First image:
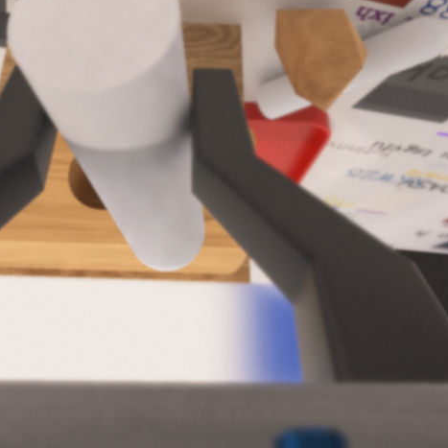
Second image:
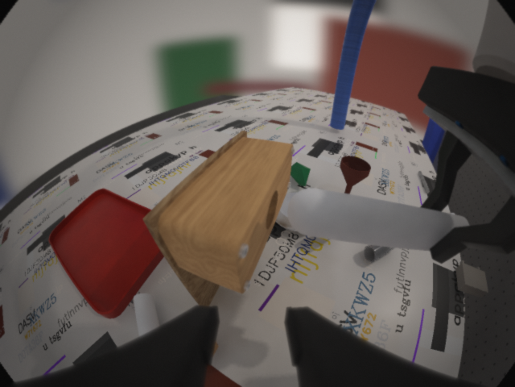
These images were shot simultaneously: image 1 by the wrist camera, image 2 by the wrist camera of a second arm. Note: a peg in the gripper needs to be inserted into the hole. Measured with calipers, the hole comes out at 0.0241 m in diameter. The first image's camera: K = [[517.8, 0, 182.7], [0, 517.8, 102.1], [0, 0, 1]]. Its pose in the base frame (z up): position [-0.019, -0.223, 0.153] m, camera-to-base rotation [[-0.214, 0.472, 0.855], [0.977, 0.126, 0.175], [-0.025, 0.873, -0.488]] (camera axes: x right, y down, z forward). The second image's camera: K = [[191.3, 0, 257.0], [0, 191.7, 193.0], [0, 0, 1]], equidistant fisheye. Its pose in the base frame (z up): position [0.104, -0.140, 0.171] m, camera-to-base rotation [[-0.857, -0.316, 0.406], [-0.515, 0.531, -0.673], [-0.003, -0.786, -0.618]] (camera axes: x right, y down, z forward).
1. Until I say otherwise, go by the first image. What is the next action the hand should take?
Tilt the peg's tail end 5 deg right, pivoting on its leading end. Shift the peg 15.4 mm left and 28.4 mm away from the camera. Then guide it straight in.
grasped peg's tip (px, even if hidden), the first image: (170, 241)
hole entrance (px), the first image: (105, 173)
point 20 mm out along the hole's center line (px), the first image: (98, 148)
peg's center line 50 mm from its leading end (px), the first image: (146, 173)
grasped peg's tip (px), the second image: (288, 208)
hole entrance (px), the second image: (272, 210)
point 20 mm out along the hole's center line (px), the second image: (305, 217)
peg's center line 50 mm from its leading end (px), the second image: (394, 225)
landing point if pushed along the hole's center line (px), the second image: (260, 201)
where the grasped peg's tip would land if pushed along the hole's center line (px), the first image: (169, 251)
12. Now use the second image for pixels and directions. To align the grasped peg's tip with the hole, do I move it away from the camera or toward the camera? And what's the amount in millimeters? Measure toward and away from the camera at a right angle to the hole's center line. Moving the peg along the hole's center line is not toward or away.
away, 32.2 mm
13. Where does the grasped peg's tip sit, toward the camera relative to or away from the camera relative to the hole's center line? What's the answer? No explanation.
toward
